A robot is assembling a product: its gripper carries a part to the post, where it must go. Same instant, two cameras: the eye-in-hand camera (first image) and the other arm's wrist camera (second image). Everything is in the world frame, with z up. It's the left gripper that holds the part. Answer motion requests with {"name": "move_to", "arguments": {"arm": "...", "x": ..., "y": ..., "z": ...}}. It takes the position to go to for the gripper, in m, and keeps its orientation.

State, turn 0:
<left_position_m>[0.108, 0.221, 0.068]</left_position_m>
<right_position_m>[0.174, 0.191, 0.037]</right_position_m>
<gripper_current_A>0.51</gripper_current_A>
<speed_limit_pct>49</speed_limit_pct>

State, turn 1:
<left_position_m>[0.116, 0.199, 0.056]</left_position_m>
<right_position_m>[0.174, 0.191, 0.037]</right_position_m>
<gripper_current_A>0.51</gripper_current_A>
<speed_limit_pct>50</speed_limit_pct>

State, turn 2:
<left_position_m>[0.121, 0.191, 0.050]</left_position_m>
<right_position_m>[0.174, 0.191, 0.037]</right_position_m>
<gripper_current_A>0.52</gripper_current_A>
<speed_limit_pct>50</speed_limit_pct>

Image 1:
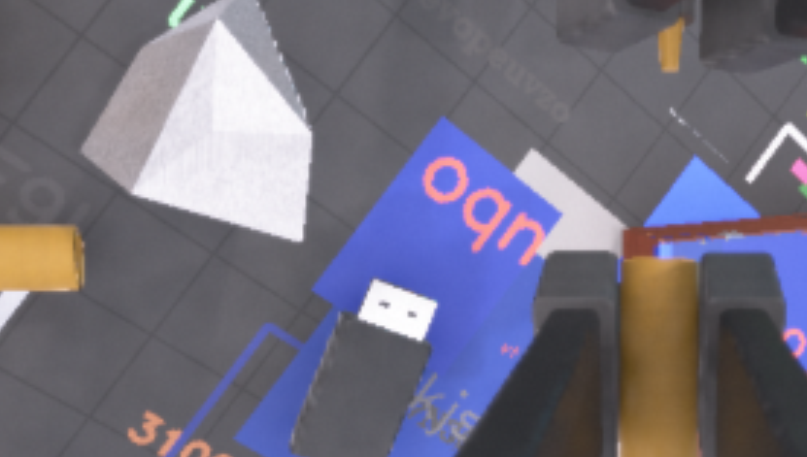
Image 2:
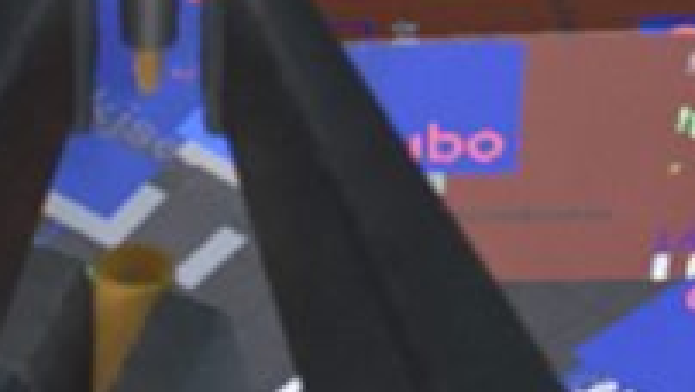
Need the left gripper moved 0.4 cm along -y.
{"name": "move_to", "arguments": {"arm": "left", "x": 0.121, "y": 0.187, "z": 0.050}}

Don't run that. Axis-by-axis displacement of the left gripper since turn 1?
[0.005, -0.008, -0.006]
